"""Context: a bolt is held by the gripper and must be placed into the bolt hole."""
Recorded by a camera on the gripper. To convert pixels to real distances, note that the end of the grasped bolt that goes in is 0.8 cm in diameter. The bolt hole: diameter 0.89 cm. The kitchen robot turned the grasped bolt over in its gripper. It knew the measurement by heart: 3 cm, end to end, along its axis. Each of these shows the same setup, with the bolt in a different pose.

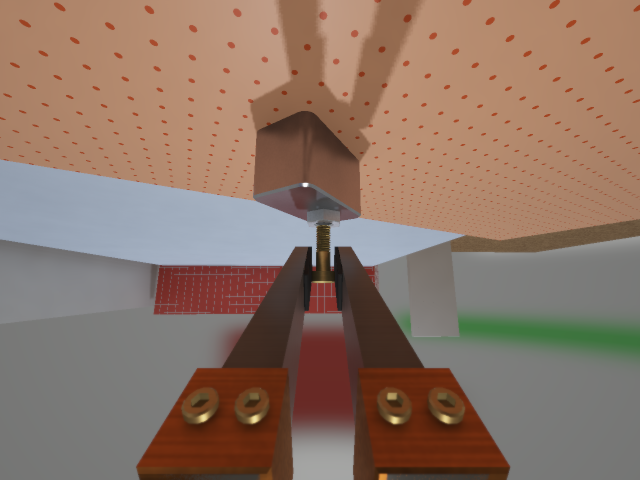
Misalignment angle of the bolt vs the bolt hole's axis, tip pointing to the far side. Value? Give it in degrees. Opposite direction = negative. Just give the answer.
0
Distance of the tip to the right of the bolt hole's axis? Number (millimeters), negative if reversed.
-0.2
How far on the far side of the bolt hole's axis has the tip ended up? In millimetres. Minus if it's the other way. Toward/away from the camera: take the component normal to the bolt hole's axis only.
0.1
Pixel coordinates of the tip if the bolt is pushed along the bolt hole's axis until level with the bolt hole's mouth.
(323, 224)

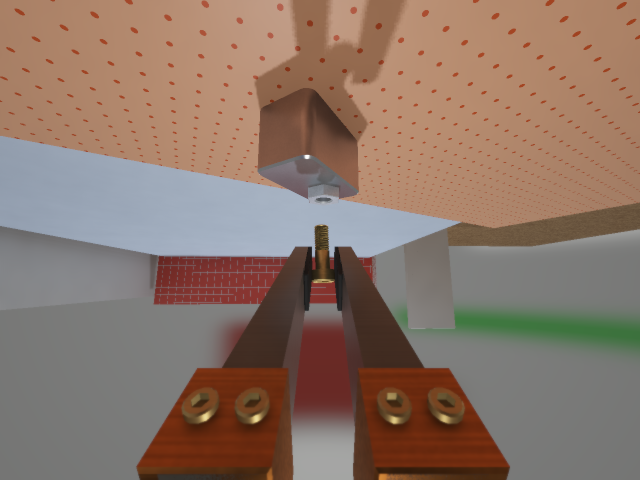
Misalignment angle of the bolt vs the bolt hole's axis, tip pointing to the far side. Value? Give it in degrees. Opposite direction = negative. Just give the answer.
6
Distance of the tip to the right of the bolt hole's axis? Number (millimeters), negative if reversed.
-1.3
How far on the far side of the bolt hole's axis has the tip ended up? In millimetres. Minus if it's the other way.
-3.5
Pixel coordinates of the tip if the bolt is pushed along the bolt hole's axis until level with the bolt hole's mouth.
(321, 198)

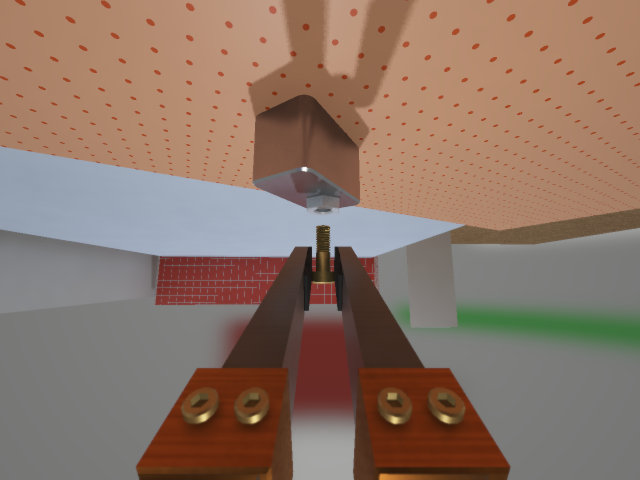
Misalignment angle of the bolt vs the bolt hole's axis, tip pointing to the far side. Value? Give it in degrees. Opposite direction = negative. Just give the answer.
0
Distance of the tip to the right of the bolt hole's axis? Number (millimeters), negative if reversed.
0.0
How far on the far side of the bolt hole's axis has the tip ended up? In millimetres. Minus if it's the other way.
0.0
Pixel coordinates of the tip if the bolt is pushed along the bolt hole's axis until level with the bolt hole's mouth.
(323, 211)

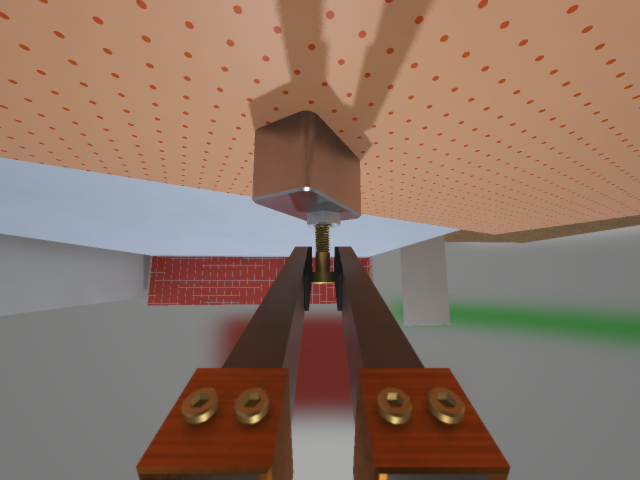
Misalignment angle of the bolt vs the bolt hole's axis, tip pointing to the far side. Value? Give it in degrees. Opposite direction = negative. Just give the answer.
0
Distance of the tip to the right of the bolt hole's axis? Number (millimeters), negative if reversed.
-0.9
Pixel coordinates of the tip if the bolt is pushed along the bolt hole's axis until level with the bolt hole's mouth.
(322, 226)

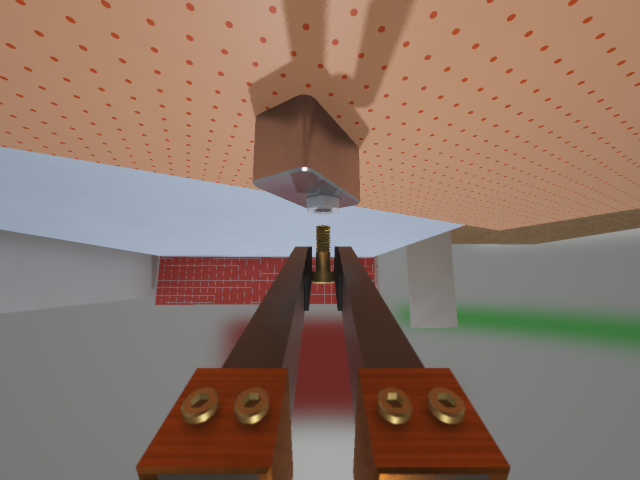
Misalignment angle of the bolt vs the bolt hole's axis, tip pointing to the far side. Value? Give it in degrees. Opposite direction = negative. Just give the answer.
0
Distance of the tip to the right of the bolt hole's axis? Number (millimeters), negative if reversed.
0.0
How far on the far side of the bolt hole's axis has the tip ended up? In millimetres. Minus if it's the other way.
0.0
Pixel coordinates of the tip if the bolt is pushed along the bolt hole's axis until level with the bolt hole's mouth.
(323, 211)

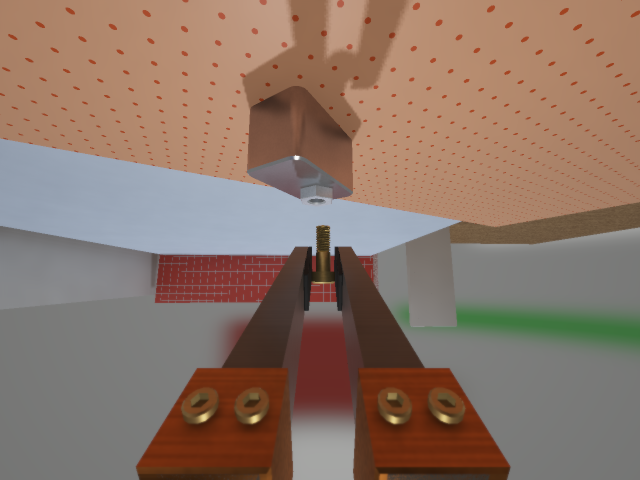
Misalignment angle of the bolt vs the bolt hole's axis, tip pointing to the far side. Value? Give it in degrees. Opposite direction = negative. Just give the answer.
0
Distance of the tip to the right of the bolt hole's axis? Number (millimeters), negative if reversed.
3.6
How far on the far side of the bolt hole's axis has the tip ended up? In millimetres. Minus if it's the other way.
-2.6
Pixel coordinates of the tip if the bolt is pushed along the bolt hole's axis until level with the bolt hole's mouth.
(323, 200)

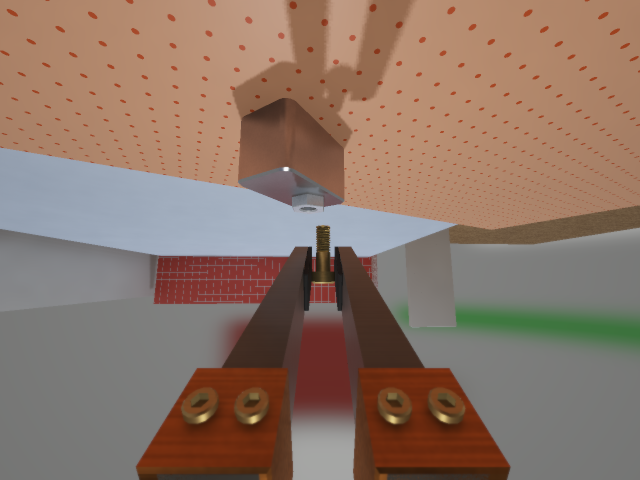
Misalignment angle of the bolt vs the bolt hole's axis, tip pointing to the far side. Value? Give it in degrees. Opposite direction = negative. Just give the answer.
0
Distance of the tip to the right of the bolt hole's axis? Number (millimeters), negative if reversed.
8.2
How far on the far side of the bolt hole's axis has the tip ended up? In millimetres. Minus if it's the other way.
-5.0
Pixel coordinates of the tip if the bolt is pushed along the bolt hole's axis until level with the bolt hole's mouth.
(323, 207)

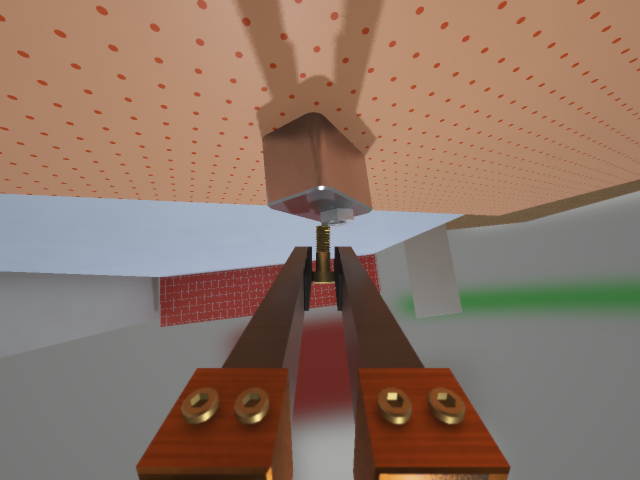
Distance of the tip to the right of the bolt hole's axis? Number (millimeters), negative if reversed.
-7.9
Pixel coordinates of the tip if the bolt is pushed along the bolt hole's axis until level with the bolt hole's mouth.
(323, 225)
